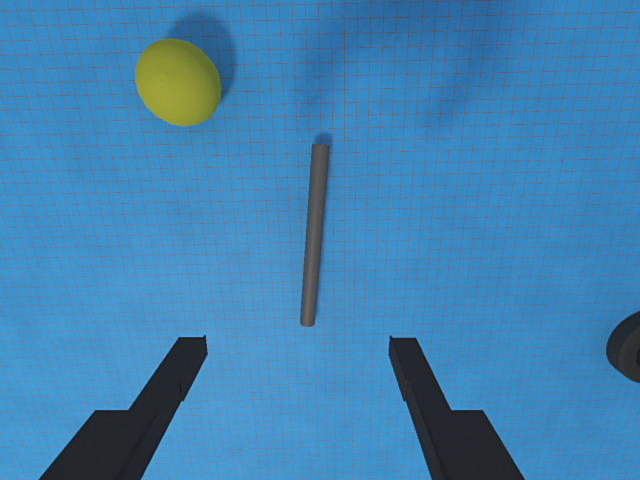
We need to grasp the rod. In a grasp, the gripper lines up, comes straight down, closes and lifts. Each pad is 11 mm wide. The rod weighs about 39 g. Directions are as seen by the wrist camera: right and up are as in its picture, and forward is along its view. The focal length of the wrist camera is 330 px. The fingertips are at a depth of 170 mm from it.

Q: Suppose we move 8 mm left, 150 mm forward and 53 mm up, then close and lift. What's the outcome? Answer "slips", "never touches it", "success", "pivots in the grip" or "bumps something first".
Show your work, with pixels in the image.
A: Open fingertips: (252, 240) and (348, 241)
Their height above the table: 24 mm
Way in: clear.
Between the pads: nothing. They close 7 mm short of it.
Answer: never touches it

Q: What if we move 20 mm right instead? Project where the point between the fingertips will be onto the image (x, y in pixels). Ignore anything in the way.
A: (337, 344)

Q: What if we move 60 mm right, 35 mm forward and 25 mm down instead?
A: (397, 367)

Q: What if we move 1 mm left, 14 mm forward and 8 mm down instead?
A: (297, 350)

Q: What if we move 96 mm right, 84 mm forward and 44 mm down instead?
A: (429, 366)

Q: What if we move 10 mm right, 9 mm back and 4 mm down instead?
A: (316, 357)

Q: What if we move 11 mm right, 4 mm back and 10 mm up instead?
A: (320, 326)

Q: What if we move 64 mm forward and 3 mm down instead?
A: (304, 320)

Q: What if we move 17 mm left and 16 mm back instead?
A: (260, 355)
